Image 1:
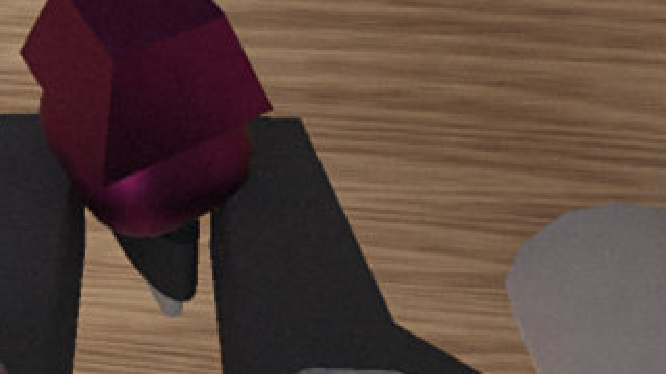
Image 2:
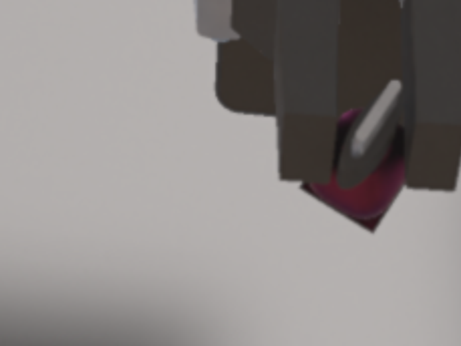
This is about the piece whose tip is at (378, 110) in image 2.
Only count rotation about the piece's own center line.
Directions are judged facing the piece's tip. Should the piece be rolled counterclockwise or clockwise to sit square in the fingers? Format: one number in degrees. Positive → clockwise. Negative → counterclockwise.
-29
